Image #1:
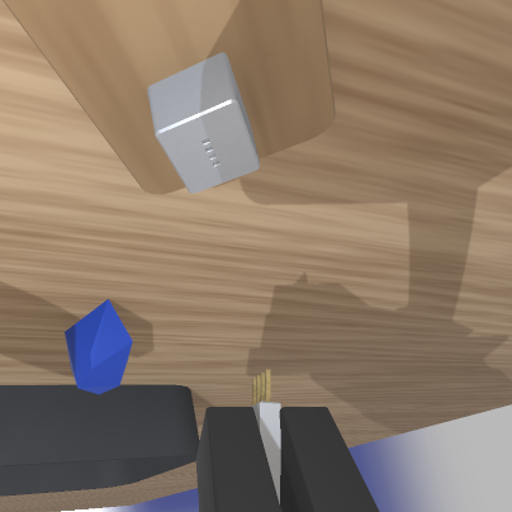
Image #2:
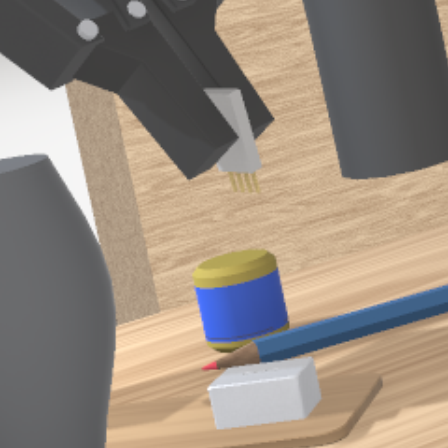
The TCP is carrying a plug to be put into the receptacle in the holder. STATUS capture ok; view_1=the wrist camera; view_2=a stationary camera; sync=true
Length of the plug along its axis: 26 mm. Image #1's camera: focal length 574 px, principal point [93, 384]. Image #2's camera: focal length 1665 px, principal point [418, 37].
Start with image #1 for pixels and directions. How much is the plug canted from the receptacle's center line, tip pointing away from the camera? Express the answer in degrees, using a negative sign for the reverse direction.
-2

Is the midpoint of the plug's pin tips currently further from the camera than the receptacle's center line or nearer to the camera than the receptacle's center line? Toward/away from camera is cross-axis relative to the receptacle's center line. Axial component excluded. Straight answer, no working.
Further

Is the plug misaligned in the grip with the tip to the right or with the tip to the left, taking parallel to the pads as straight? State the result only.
Right

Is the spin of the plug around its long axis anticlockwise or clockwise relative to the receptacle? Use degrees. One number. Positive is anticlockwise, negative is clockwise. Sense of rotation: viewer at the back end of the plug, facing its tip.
-27

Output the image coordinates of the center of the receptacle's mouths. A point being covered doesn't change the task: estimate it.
[211, 153]

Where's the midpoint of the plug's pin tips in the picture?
[261, 374]

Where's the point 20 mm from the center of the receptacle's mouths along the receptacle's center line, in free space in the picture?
[230, 245]

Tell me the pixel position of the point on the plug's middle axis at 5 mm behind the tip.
[260, 401]

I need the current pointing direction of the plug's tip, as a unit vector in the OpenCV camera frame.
[0.07, -0.98, 0.19]

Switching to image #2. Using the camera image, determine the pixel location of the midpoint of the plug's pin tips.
[247, 192]

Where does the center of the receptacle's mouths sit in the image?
[260, 371]

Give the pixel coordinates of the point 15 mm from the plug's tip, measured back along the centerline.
[230, 133]

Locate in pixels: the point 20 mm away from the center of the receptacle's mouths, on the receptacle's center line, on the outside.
[243, 290]

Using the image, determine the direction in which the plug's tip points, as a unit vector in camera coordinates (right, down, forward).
[0.24, 0.93, 0.28]

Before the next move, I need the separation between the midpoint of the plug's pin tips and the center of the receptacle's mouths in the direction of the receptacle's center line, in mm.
43 mm

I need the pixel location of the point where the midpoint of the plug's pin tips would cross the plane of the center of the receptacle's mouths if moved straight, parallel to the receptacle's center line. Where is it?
[284, 368]

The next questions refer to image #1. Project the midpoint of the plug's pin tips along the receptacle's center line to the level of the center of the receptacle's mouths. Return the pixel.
[218, 170]
